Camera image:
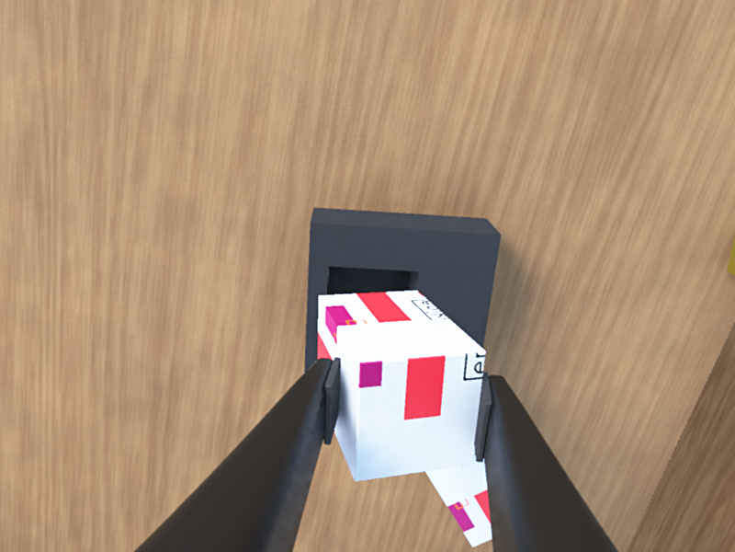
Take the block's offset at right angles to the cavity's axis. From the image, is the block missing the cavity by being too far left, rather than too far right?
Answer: Yes
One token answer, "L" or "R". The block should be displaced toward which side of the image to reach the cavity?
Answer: R
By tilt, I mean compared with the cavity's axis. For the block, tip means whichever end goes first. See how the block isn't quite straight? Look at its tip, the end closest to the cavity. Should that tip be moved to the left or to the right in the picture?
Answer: Right
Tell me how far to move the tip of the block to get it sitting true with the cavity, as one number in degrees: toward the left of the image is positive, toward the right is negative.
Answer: -14°
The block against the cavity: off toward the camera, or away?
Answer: toward the camera
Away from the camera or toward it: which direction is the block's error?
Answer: Toward the camera.
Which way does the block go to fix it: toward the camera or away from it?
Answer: Away from the camera, 3.7 mm.
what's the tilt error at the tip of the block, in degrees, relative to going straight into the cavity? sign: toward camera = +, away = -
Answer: -2°
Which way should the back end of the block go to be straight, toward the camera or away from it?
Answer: Away from the camera, by 2°.
